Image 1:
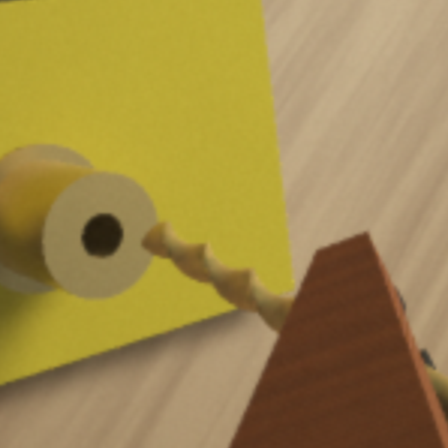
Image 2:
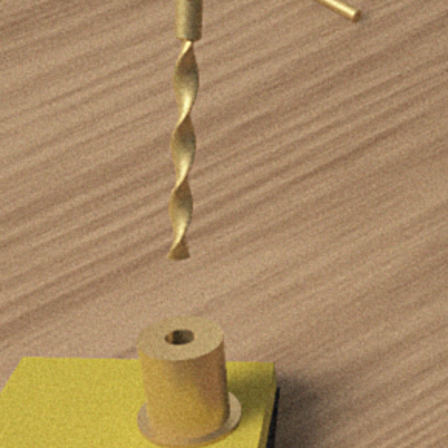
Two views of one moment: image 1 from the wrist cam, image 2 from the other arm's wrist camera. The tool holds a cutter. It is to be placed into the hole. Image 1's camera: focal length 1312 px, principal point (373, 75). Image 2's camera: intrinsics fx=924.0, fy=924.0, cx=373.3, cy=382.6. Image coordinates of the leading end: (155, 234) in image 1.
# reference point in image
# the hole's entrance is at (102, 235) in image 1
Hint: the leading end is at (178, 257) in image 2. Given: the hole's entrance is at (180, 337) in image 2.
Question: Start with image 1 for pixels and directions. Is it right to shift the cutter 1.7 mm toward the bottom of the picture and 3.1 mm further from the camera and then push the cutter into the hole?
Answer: No. Tilt the cutter's back end 7.2 degrees toward the top of the picture and 4.5 degrees further from the camera, pivoting on its leading end. Then make that move, and guide it straight in.
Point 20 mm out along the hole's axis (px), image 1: (192, 261)
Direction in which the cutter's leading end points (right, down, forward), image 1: [-0.53, -0.13, 0.84]
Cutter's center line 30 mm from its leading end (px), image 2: (186, 64)
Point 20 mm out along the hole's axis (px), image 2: (167, 230)
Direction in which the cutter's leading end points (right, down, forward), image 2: [-0.14, 0.86, 0.49]
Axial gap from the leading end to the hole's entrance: 16.6 mm
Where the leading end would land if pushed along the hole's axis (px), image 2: (188, 346)
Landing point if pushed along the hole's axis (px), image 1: (83, 215)
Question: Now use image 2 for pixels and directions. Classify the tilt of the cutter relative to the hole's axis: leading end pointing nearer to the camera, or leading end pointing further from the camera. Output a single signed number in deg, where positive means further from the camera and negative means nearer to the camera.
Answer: -2.5
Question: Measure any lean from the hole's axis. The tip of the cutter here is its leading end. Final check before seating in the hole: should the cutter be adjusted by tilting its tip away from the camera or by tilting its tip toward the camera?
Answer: It should be adjusted by tilting its tip 2.5° away from the camera.
